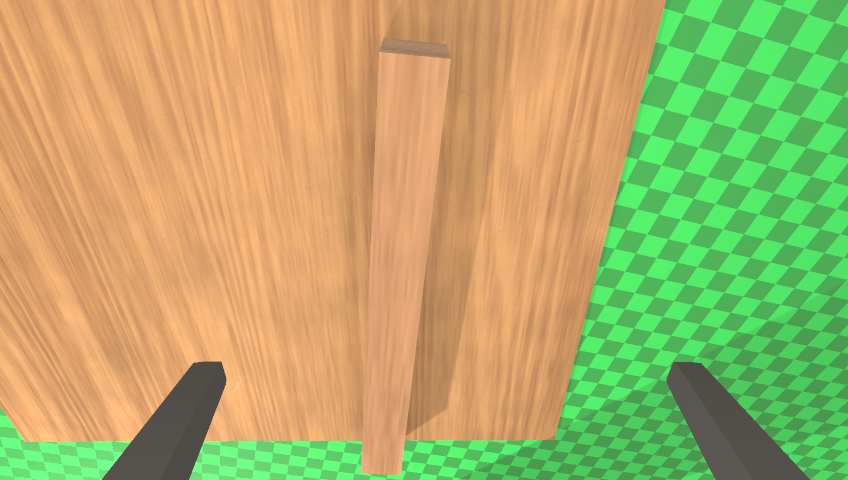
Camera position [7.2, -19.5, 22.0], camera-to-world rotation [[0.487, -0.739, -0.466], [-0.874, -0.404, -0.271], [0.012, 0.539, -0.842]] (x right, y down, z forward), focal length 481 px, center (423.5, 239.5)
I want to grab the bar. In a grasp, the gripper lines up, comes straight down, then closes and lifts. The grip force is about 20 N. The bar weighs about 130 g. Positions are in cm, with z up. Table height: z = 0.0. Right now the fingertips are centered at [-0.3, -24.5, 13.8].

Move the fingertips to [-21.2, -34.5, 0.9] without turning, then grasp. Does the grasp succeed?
No.

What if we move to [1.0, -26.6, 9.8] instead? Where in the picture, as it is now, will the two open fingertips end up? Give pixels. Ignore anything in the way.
[345, 268] and [692, 269]

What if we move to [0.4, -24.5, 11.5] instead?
[259, 291] and [650, 292]

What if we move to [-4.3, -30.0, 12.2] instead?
[364, 459] and [682, 458]
